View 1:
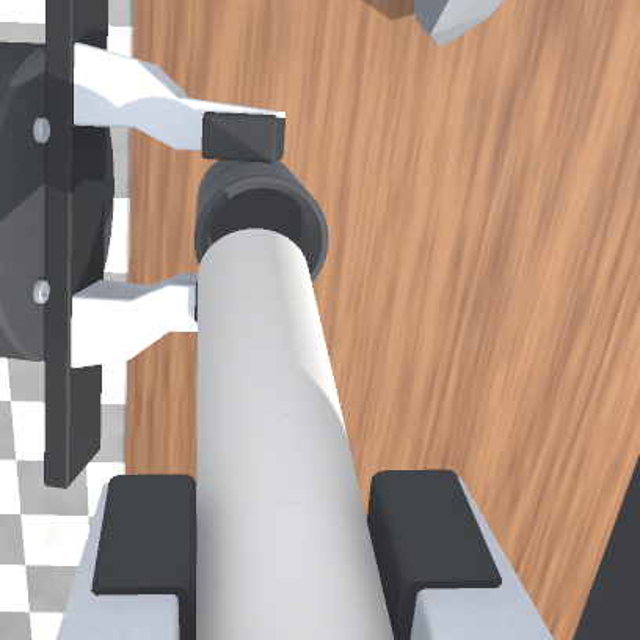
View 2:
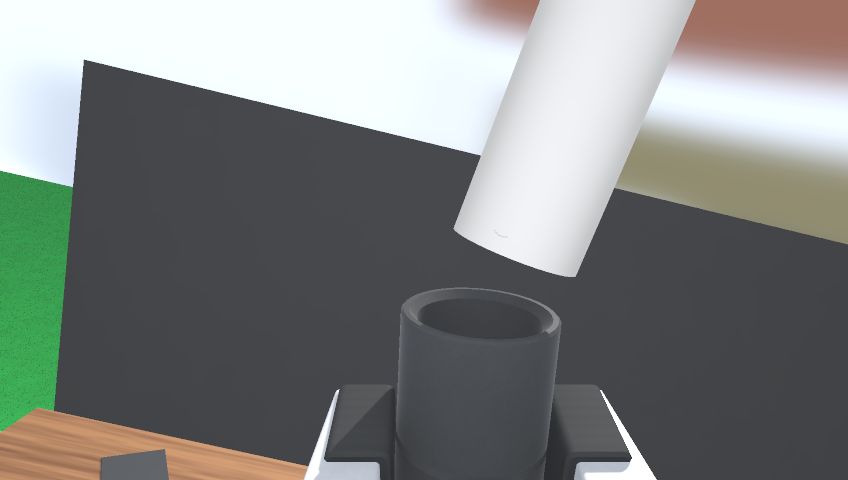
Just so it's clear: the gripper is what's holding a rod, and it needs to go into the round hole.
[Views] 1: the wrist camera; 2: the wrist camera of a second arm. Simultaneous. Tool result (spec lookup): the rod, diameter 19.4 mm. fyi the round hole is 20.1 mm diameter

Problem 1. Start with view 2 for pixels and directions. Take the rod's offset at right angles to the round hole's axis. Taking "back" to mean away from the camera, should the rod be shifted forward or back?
back
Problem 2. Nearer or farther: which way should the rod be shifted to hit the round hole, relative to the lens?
Farther
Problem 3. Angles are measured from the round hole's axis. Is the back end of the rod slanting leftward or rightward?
It slants rightward.
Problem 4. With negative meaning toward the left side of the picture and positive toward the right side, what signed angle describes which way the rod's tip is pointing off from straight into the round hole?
-17°
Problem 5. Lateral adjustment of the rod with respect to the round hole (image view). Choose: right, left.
Left
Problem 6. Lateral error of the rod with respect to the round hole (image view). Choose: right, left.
Right
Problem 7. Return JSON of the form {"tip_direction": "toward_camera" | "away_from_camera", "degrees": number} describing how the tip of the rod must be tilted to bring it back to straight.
{"tip_direction": "away_from_camera", "degrees": 4}
